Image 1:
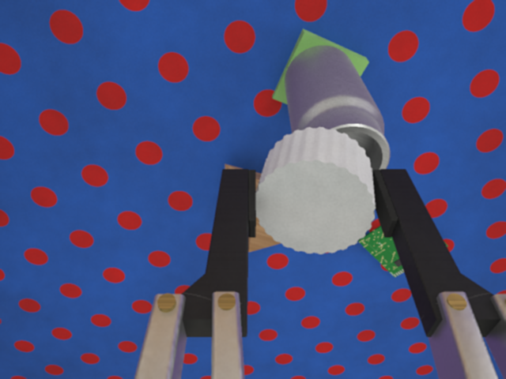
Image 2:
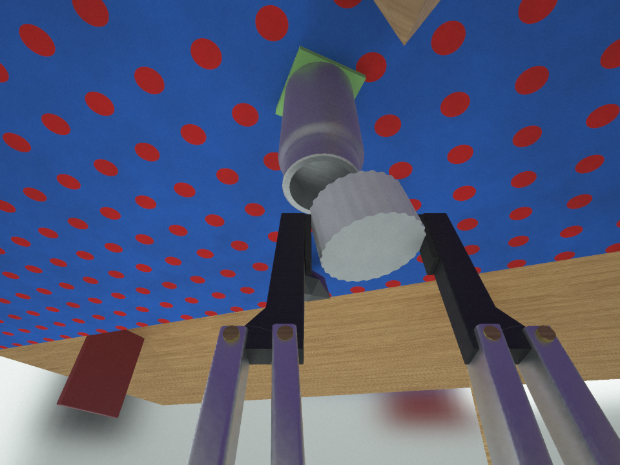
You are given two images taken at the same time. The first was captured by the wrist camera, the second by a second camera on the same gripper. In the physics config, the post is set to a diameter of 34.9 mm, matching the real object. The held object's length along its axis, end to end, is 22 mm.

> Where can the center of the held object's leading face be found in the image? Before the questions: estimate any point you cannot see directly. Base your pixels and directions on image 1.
[316, 174]

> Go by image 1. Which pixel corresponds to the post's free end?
[347, 162]

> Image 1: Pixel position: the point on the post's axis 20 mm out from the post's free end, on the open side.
[357, 192]

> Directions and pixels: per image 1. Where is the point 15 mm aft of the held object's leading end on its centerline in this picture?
[314, 198]

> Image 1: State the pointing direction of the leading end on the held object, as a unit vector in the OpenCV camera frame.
[0.19, -0.59, 0.79]

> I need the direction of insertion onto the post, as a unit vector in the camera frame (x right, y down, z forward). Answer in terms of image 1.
[0.00, -0.62, 0.79]

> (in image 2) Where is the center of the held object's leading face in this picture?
[356, 209]

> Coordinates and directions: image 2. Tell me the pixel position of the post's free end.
[322, 188]

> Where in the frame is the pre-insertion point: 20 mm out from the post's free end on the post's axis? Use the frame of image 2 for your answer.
[323, 220]

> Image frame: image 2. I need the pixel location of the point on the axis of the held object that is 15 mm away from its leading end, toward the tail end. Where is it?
[367, 236]

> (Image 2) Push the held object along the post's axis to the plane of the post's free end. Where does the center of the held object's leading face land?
[354, 191]

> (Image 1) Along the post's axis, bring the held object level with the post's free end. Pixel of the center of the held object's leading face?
[313, 158]

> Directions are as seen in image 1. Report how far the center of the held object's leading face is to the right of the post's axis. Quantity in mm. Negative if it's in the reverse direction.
-12.7

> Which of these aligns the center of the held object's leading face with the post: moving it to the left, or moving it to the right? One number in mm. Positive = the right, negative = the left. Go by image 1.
12.7

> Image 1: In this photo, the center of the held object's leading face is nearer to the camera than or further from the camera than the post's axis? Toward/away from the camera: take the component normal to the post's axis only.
nearer

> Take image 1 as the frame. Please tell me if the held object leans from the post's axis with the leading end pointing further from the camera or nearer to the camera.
further

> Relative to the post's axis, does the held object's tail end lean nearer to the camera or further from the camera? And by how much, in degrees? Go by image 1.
nearer, 5 deg

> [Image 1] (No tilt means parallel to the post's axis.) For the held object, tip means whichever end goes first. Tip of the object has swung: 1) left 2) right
2

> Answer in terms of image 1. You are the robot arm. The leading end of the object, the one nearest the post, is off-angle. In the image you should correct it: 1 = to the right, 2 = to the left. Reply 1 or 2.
2

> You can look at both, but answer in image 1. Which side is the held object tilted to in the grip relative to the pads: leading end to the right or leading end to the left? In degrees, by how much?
right, 11 deg

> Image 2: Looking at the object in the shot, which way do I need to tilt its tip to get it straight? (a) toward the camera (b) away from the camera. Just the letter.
b

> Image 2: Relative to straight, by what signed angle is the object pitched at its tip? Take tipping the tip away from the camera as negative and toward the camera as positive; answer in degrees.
+3°
